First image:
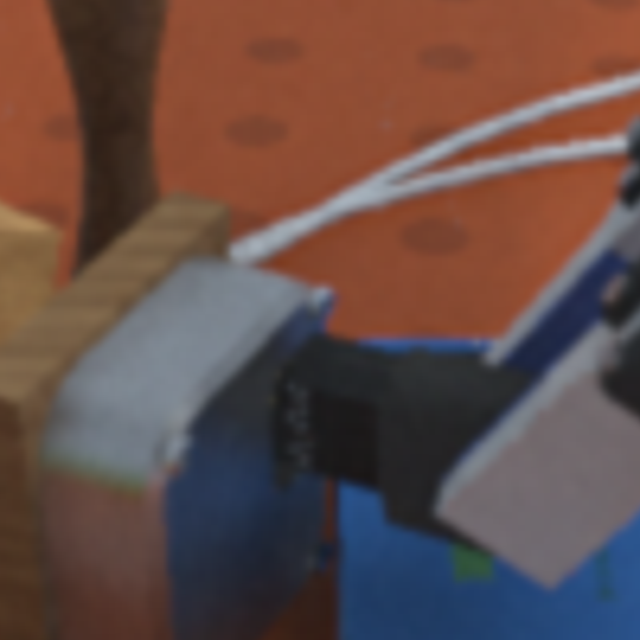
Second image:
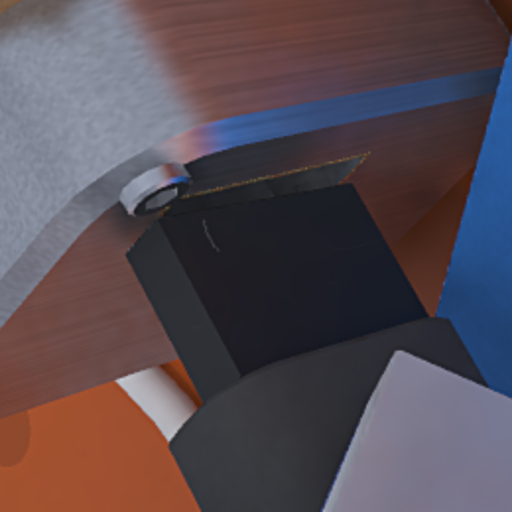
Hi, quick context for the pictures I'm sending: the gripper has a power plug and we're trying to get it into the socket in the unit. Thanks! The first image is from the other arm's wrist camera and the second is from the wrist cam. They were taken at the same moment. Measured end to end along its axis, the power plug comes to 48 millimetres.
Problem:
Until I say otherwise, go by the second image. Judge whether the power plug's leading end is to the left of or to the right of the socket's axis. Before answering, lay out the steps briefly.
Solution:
Tip at (233, 226), socket at (250, 205)
Gap along the axis ≈ 2.0 mm
Pushed straight in, it lands at (223, 209)
Its miss has a component of 24.7 px left
Scale that way ≈ 10.74 px/mm
Offset = 24.7 / 10.74 = 2.3 mm
Answer: left
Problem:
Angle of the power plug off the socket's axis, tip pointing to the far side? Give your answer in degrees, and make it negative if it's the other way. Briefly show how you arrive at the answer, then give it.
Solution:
If it were straight, the power plug would be seen about 72° from end-on
It's seen about 70° from end-on
Its rear end leans 72 - 70 = 2° to the near side, so its tip points to the far side
Answer: 2
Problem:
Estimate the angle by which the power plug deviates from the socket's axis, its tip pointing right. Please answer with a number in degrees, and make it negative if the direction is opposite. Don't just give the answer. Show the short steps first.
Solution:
Tip at (233, 226)
20 mm back along its center line: (330, 401)
If it were straight, that would be at (337, 398)
The difference has a component of 7.9 px left
At about 11.27 px/mm, that's 7.9 / 11.27 = 0.7 mm
Its rear end leans asin(0.7 / 20) = 2° that way, so its tip points right
Answer: 2
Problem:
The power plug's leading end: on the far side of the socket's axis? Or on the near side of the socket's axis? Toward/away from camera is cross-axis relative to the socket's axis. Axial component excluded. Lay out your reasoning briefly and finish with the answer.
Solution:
The second image: tip at (233, 226), socket at (250, 205)
The first image: tip at (301, 408), socket at (288, 426)
Let g be the gap along the axis, d the offset away from the second image's camera, and s the offset to the right in the second image
s ≈ -2.3 mm
In the second image it looks 0.9 mm out along the axis: 0.95 g + 0.31 d = 0.9
In the first image it looks -3.3 mm across the axis (down is positive): 0.99 d + 0.11 s = -3.3
Solving: g = 2.0 mm, d = -3.1 mm
Answer: near side
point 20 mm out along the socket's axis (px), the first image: (402, 463)
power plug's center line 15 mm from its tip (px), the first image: (387, 431)
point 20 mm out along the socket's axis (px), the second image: (351, 372)
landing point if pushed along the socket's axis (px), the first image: (290, 404)
